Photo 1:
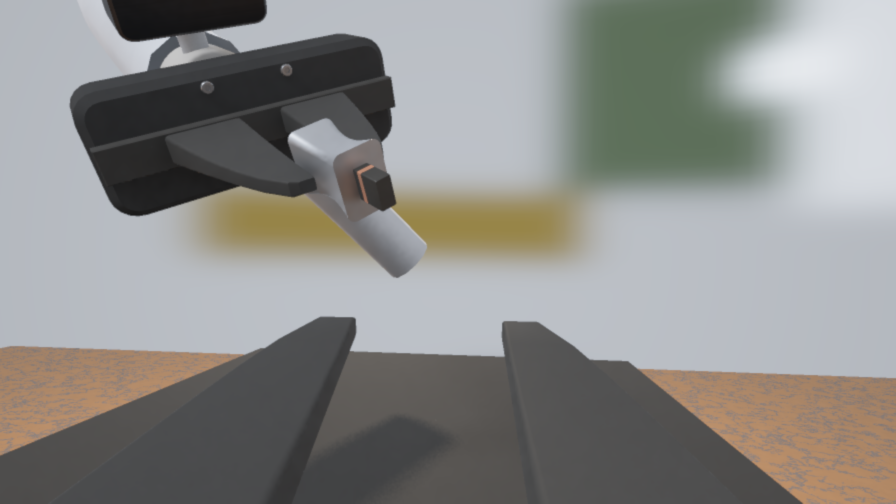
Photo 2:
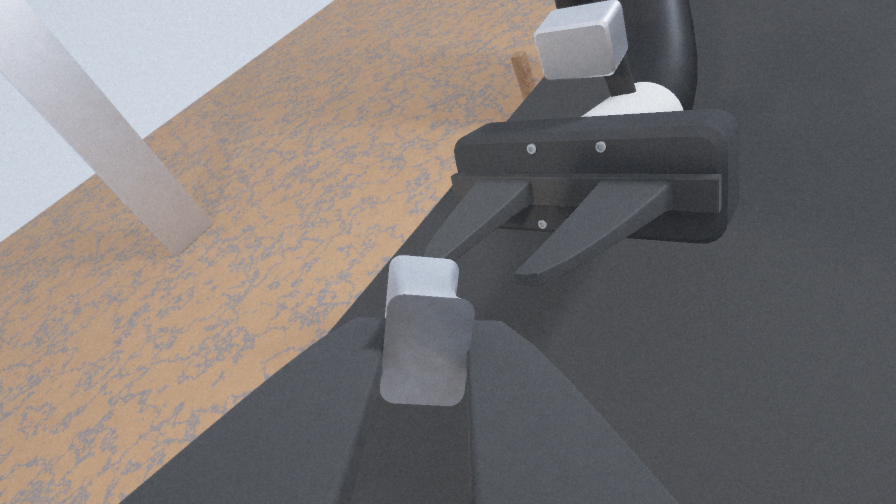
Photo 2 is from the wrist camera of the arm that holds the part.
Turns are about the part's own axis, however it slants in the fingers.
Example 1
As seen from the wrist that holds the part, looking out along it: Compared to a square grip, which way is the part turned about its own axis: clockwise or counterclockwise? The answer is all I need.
clockwise

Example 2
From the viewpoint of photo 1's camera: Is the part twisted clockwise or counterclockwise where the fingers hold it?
counterclockwise

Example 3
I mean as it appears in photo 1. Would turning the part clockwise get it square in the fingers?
yes
